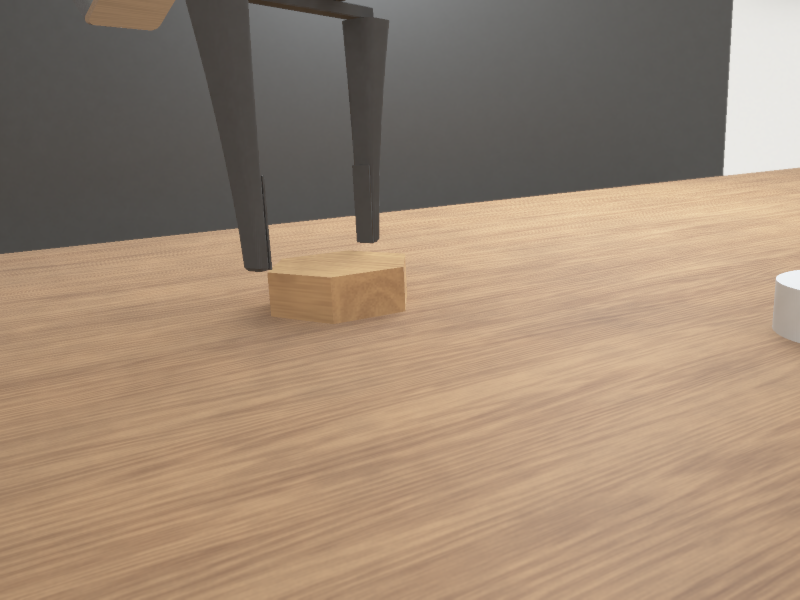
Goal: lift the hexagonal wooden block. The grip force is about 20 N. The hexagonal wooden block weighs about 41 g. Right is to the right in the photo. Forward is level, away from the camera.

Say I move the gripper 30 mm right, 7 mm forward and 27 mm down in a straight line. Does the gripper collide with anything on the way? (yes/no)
yes
